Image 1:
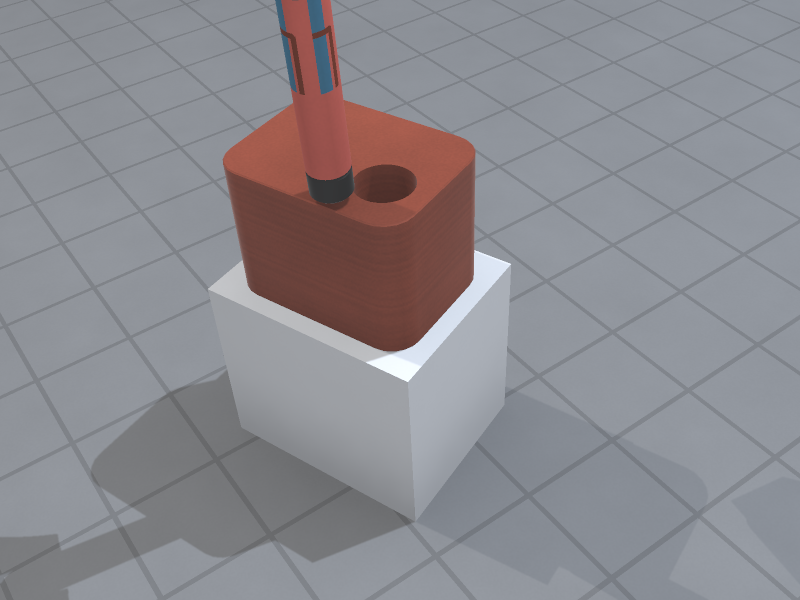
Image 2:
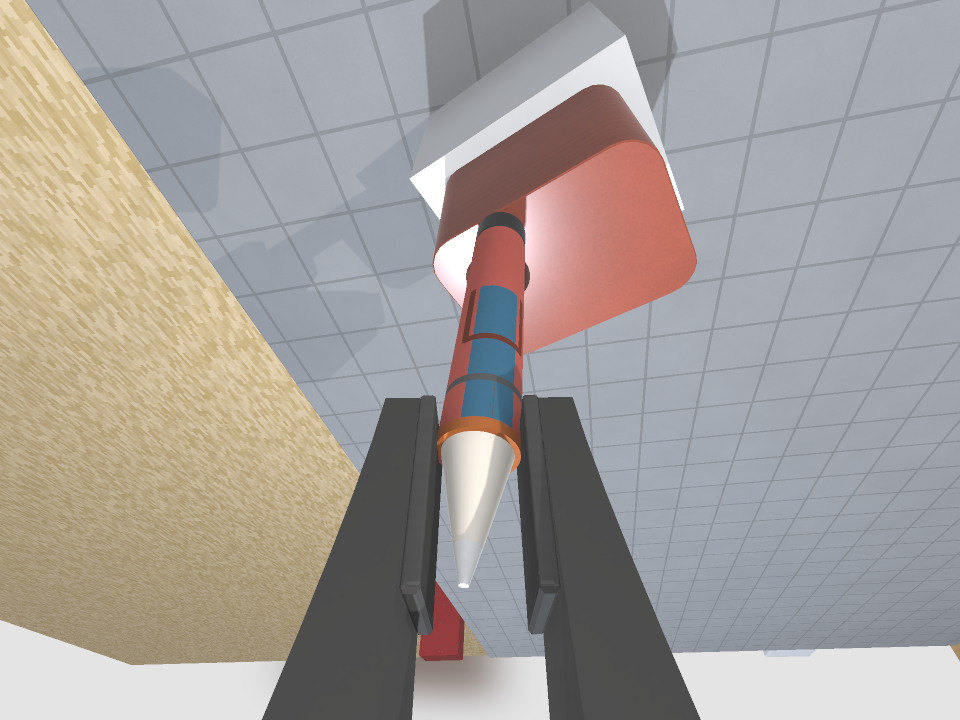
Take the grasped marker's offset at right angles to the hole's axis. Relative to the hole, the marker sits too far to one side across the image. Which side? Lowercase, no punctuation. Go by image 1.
left

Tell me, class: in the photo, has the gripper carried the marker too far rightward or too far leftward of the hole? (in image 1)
It has carried it too far leftward.

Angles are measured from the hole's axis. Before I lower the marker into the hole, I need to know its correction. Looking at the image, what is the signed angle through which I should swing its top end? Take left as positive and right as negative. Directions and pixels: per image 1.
-2°

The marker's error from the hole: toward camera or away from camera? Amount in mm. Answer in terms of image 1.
Toward camera, 4 mm.

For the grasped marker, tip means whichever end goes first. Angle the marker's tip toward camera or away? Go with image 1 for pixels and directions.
toward
